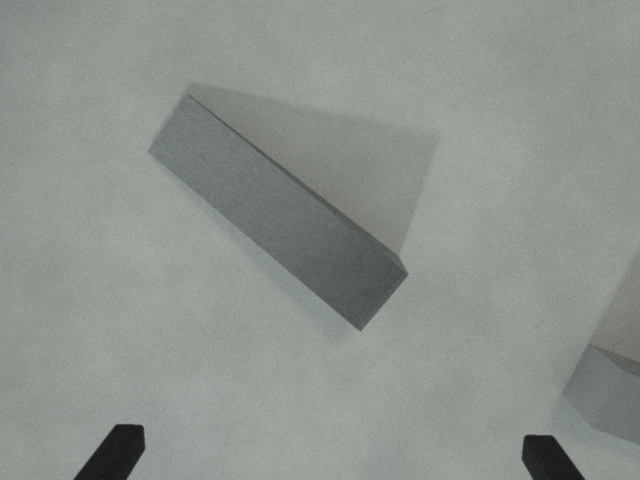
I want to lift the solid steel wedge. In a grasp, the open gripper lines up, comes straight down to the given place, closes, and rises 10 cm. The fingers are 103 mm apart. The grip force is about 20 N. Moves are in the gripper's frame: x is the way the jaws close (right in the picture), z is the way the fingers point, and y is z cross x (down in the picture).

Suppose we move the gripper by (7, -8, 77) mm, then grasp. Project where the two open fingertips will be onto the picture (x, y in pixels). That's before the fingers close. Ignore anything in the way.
(230, 312) and (473, 317)

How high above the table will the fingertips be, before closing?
14 mm

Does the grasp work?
No
